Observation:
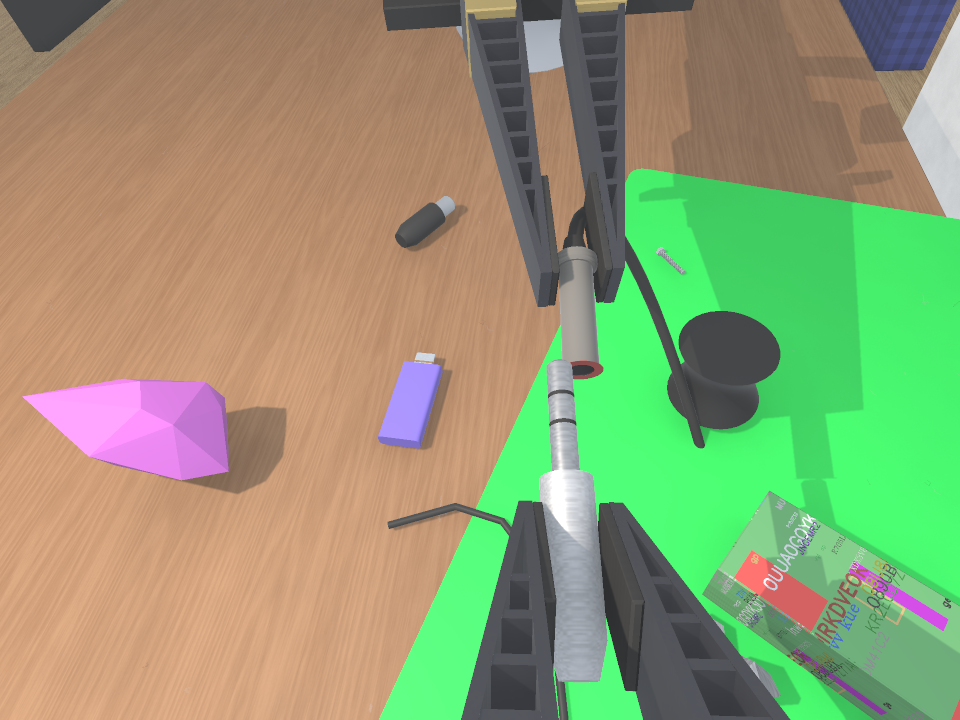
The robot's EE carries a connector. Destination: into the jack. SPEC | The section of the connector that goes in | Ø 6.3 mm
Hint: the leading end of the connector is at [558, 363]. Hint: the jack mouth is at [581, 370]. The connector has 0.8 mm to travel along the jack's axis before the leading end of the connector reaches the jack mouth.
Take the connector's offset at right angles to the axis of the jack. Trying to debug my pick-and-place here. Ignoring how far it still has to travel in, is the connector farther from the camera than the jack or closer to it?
Closer

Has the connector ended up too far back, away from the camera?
No

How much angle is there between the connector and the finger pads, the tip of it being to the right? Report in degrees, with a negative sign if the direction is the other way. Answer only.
-1

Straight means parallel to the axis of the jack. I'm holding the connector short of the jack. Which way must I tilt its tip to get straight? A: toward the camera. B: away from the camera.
A

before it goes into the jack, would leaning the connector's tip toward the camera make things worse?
no

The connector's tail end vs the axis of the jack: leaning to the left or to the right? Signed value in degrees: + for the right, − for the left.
1

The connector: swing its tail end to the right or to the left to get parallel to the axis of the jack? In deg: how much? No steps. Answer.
left, 1°

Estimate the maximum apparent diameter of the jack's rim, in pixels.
27 px

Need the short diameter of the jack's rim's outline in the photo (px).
11 px

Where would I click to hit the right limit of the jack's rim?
[594, 369]

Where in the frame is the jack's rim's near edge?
[581, 364]

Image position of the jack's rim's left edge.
[567, 370]

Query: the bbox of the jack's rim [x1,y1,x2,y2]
[567, 364, 594, 375]

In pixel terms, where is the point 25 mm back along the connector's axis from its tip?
[564, 457]

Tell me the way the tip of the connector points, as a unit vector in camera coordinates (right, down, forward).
[0.01, -0.86, 0.51]

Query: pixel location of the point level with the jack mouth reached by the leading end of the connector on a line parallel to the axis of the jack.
[558, 360]
